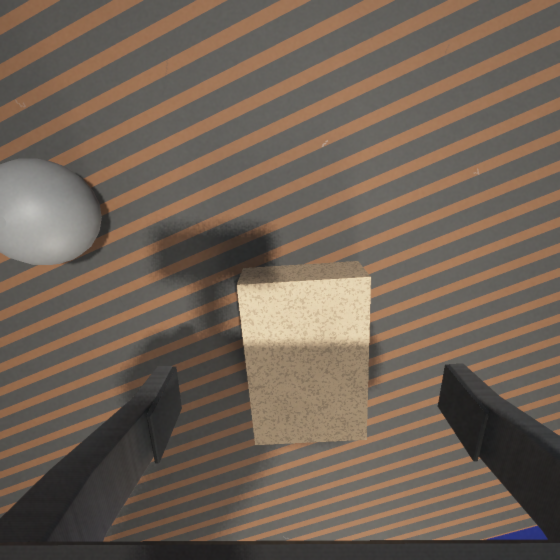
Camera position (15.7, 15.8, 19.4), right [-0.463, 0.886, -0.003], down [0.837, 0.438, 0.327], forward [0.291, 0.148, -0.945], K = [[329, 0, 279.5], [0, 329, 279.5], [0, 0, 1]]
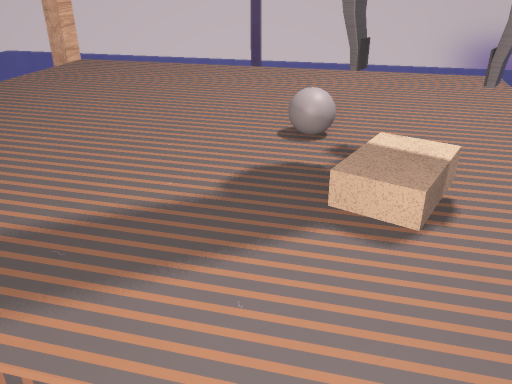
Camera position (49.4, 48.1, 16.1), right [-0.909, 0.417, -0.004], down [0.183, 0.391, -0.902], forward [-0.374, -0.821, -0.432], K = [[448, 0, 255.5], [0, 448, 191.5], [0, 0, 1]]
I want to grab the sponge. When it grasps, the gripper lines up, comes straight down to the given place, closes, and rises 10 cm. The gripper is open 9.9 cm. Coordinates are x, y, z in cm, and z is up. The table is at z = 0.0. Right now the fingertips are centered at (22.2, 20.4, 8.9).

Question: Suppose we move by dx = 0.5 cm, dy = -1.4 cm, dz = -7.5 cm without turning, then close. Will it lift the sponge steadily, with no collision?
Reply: No.

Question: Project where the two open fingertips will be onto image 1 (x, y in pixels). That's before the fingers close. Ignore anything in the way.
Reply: (191, 304) and (358, 302)
